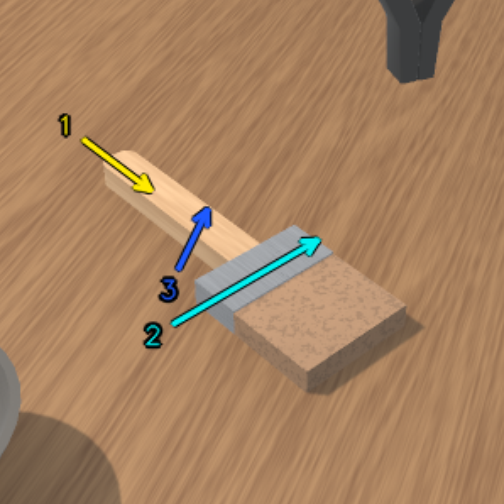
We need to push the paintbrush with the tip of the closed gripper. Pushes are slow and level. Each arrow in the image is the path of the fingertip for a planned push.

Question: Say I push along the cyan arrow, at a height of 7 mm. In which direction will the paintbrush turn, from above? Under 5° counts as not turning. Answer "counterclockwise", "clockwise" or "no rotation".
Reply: counterclockwise
